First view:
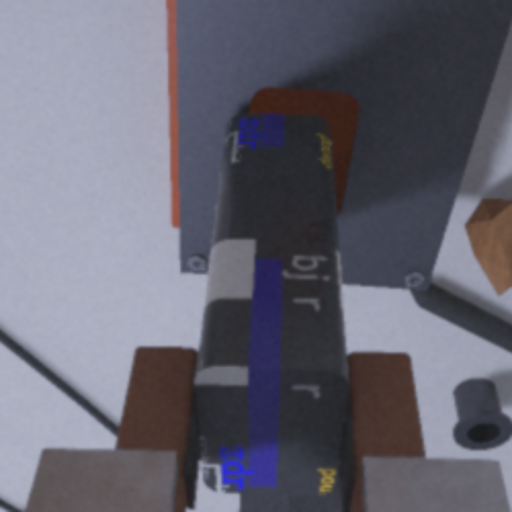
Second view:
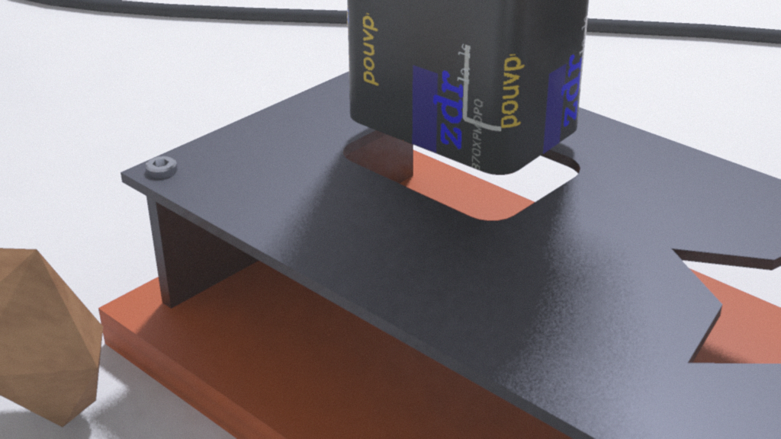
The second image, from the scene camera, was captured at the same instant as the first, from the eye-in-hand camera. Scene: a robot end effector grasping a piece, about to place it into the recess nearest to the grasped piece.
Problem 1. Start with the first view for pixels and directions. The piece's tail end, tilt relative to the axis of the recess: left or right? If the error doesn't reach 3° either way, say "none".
none

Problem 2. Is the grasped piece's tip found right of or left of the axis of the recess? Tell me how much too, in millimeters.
left, 5.9 mm

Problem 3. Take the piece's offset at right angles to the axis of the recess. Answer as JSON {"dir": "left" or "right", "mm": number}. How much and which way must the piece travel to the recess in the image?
{"dir": "right", "mm": 5.9}

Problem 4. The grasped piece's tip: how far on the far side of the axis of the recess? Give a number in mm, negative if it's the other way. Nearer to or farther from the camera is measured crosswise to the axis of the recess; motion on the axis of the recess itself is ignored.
3.7

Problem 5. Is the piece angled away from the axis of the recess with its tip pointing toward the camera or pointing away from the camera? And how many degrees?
away, 1°

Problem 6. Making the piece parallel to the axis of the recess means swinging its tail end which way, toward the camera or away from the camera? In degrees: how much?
away, 1°

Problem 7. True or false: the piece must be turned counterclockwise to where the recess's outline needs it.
False

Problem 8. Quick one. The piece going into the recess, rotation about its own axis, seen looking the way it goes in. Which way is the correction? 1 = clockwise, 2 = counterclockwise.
1
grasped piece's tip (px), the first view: [277, 179]
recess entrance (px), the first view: [298, 158]
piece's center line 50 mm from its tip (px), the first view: [273, 300]
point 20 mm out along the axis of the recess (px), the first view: [299, 201]
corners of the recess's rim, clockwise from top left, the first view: [250, 84], [363, 94], [339, 222], [242, 215]
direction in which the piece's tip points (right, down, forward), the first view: [0.03, -0.72, 0.69]
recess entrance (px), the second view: [459, 159]
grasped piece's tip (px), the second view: [462, 120]
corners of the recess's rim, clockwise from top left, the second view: [331, 152], [430, 102], [591, 165], [494, 227]
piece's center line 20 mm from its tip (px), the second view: [465, 23]
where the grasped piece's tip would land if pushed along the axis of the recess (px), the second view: [461, 141]
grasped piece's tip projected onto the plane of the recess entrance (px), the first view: [277, 170]

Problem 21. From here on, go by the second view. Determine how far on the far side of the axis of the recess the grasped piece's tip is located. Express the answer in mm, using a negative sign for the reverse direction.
7.0
